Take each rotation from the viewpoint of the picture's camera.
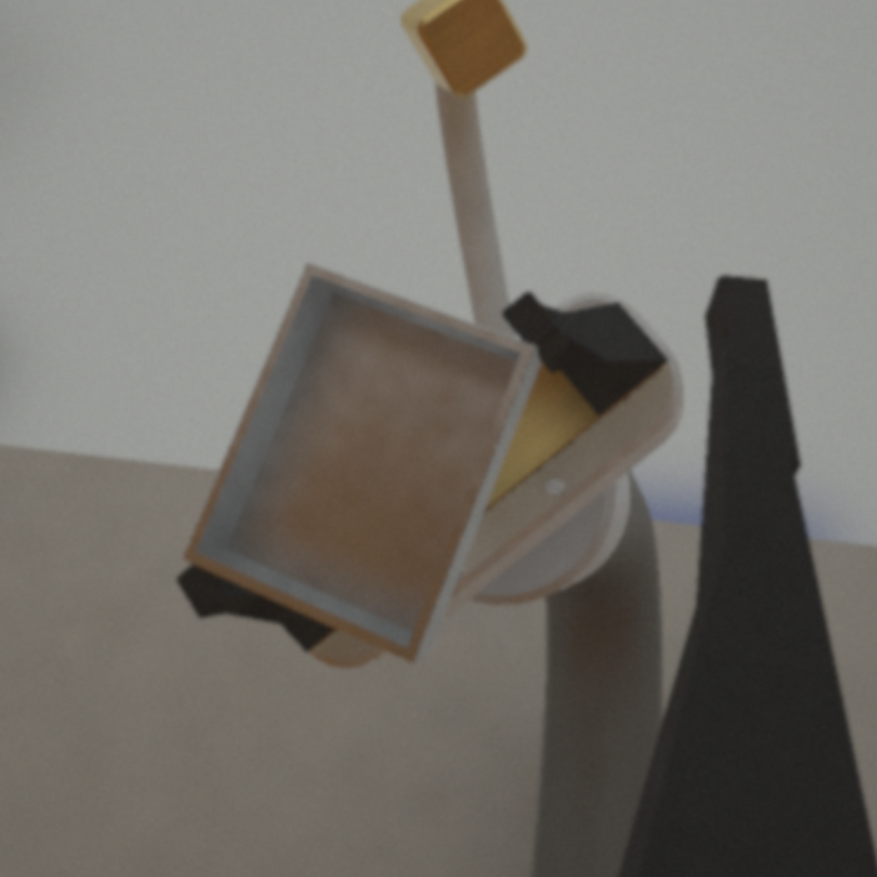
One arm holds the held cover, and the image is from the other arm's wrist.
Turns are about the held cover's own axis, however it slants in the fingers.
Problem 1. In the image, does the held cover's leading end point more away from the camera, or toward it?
toward

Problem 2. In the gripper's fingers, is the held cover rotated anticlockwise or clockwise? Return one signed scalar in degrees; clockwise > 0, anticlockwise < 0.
-30.4

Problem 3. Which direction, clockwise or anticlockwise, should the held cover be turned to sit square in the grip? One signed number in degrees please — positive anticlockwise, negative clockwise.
-30.4
